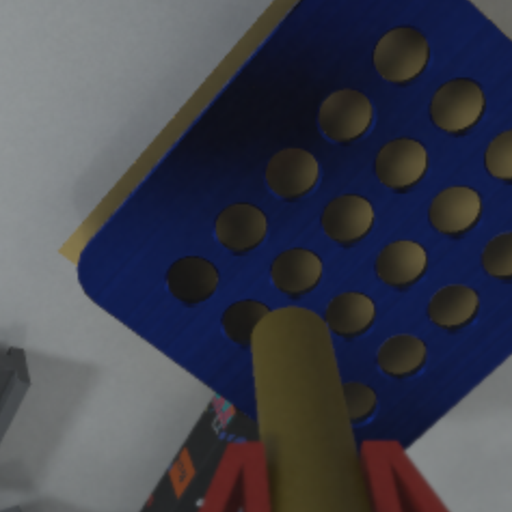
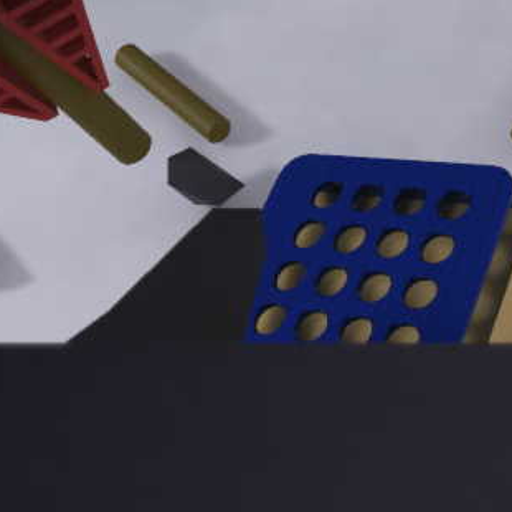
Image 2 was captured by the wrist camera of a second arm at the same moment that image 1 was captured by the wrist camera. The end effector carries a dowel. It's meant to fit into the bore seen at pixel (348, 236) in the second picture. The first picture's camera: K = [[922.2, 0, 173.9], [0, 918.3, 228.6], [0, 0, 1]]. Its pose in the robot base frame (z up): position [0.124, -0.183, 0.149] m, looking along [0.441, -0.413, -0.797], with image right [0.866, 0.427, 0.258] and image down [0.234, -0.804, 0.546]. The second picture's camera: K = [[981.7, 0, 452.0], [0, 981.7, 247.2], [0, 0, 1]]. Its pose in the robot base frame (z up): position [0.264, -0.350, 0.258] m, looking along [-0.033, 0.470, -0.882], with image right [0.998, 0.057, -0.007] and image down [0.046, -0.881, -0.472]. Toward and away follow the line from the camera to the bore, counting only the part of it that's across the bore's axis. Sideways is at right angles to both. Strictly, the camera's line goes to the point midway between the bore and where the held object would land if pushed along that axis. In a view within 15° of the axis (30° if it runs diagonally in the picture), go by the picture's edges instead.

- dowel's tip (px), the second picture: [136, 150]
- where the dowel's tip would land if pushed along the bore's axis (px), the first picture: [253, 176]
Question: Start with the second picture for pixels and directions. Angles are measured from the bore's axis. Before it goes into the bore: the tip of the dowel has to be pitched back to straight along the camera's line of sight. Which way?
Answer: Toward the lens
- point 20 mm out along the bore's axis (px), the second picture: [315, 194]
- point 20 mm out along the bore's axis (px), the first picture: [431, 203]
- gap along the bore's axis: 60.2 mm
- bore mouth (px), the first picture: [402, 165]
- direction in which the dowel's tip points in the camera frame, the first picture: [0.02, -0.46, 0.89]
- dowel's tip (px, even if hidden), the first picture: [289, 334]
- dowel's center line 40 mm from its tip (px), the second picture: [16, 38]
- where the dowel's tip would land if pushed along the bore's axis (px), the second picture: [266, 286]
